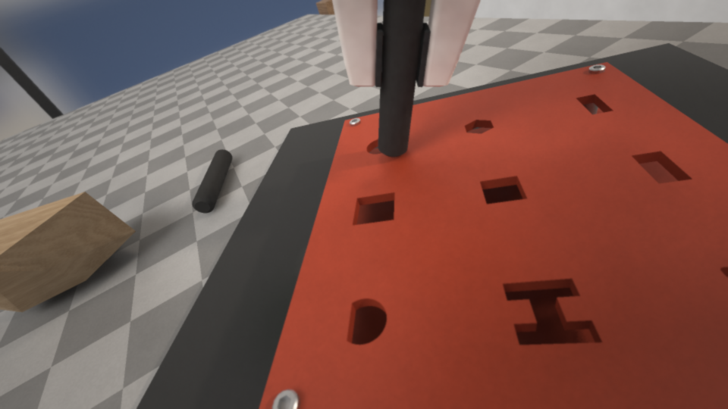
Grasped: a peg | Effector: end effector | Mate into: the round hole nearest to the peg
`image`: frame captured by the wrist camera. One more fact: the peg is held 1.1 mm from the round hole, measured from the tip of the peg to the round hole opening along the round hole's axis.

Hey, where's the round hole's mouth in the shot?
[380, 145]

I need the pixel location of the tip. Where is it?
[392, 150]

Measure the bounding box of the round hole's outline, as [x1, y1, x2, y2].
[366, 137, 395, 154]

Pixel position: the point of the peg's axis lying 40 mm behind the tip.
[403, 17]

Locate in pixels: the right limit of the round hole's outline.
[394, 141]

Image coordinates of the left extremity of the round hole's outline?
[366, 149]

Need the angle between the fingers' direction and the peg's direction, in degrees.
0°

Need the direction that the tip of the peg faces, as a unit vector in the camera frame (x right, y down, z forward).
[0.00, 0.69, 0.73]

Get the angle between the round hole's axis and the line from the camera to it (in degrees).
61°

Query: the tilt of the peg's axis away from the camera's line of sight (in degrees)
53°

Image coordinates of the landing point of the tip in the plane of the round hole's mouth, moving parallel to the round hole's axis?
[393, 153]

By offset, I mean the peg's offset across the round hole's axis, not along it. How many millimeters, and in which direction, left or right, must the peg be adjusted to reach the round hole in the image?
3.5 mm, left

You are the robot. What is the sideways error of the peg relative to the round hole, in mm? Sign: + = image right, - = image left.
+3.5 mm

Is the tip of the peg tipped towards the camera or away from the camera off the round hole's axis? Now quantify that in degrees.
away, 8°

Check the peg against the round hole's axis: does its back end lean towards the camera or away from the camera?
towards

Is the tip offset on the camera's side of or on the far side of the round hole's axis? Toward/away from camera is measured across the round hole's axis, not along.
camera's side

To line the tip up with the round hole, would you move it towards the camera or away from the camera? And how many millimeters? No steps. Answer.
away, 7.6 mm

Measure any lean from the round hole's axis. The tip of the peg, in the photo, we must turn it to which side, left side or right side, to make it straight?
right

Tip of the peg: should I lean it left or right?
Right.

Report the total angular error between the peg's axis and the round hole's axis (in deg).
17°
